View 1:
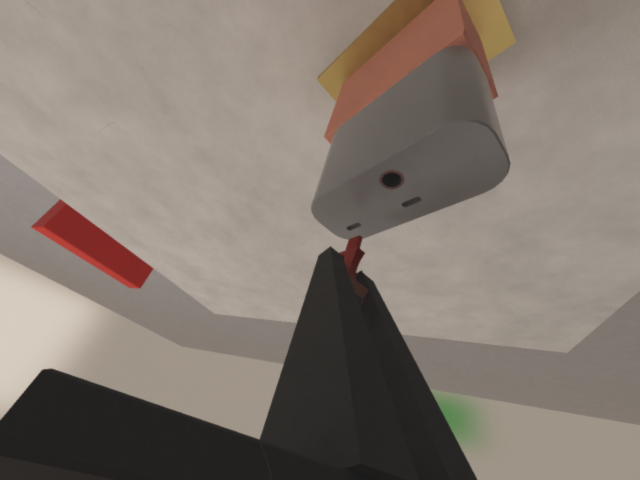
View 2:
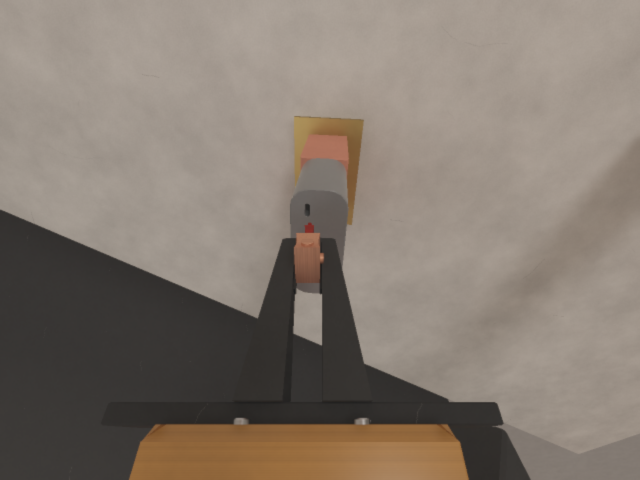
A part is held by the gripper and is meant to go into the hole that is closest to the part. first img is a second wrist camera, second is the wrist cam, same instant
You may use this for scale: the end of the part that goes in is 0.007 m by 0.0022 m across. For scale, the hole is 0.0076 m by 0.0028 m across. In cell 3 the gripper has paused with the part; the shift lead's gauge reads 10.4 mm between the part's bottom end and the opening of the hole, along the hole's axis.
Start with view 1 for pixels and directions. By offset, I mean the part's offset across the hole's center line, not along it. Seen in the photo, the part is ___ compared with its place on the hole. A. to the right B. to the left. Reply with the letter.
A
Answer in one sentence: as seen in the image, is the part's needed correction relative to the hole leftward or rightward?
Its needed correction is leftward.
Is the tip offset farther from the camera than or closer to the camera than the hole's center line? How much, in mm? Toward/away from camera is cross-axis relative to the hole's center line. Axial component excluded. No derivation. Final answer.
closer, 5 mm
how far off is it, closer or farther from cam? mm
closer, 5 mm
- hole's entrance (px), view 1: x=353, y=226
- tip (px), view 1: x=355, y=238
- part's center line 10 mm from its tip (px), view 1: x=349, y=258
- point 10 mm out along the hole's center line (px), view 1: x=350, y=244
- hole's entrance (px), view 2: x=307, y=210
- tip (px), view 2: x=310, y=228
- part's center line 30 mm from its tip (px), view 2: x=307, y=259
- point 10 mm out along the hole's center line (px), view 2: x=305, y=219
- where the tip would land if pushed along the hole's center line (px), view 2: x=311, y=218
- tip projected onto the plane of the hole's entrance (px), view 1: x=359, y=219
